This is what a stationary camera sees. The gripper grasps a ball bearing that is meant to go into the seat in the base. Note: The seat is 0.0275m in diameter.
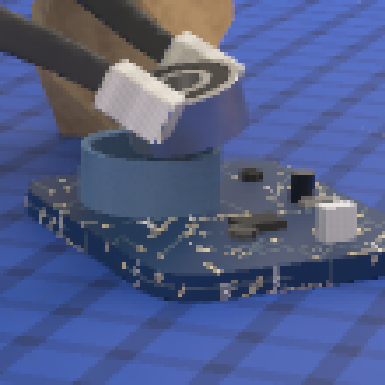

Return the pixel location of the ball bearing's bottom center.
[190, 130]
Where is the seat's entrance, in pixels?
[151, 144]
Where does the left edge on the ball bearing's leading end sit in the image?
[130, 142]
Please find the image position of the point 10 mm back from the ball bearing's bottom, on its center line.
[180, 89]
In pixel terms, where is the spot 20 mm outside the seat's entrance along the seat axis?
[154, 57]
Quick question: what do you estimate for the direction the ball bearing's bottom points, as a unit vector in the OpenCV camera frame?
[0.19, 0.94, 0.28]
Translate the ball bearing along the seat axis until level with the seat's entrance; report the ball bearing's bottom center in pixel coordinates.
[189, 149]
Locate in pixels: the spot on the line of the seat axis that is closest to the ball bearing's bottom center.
[152, 125]
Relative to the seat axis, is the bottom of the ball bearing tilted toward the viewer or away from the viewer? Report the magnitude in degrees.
8 degrees away
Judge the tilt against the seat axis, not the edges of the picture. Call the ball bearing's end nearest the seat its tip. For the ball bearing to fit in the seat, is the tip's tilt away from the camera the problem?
Yes
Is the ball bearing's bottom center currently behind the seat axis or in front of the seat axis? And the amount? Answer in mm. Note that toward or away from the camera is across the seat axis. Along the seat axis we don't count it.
Unclear from this view: somewhere between 11 mm in front and 3 mm behind. I'd look again from closer, or from another side.
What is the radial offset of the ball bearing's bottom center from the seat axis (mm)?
9
